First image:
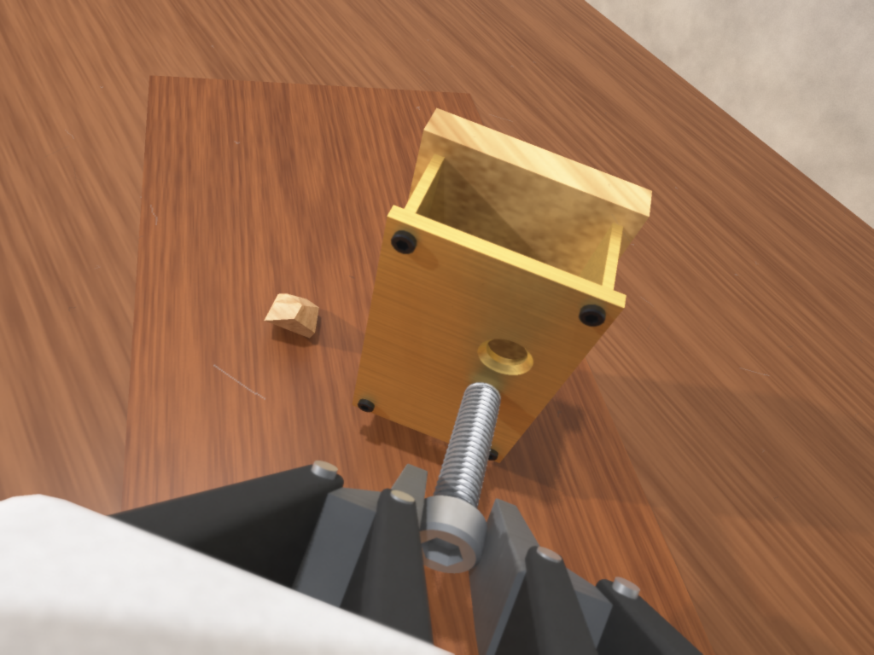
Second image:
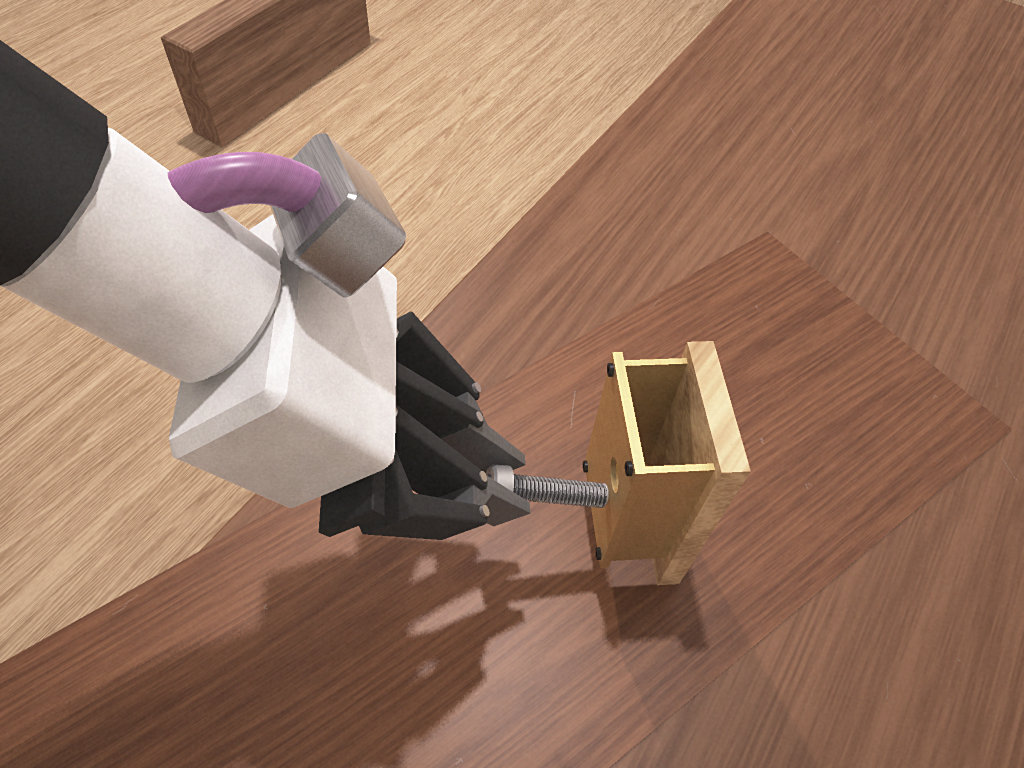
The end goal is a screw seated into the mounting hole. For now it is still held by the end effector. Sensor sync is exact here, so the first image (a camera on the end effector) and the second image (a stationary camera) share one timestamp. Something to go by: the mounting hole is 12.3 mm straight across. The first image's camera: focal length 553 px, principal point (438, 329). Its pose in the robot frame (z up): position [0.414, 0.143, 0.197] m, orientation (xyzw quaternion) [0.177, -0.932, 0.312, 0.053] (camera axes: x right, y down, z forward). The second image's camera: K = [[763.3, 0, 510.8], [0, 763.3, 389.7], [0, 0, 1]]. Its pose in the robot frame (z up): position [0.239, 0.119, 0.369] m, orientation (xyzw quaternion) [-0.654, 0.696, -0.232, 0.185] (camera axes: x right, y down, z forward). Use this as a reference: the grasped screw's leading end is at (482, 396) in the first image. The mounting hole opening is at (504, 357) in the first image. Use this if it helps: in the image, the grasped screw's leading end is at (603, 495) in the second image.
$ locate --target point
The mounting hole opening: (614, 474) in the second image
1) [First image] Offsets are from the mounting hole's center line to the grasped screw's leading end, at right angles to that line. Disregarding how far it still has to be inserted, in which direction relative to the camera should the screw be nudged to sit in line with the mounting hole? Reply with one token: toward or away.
toward
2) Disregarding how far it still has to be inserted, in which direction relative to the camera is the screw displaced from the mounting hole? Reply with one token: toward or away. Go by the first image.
away
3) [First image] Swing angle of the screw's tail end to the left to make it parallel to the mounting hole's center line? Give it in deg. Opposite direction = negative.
2
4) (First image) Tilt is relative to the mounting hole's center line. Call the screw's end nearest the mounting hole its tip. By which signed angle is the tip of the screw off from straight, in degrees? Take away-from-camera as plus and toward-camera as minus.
+16°
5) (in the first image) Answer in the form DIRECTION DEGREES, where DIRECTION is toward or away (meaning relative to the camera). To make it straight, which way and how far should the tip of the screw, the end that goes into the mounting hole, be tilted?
toward 16
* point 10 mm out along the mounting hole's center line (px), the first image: (496, 385)
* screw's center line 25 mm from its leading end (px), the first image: (467, 453)
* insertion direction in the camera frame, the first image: [0.30, -0.74, 0.60]
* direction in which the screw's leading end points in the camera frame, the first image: [0.23, -0.55, 0.80]
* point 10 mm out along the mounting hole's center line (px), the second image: (592, 475)
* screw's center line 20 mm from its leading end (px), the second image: (564, 491)
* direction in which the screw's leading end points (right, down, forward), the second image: [0.94, 0.13, 0.30]
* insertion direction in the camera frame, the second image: [1.00, -0.04, 0.08]
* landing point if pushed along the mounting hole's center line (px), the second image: (607, 495)
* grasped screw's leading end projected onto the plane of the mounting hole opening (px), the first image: (484, 391)
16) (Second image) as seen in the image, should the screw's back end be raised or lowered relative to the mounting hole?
it should be lowered.
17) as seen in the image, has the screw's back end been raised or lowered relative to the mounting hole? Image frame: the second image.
it's been raised.
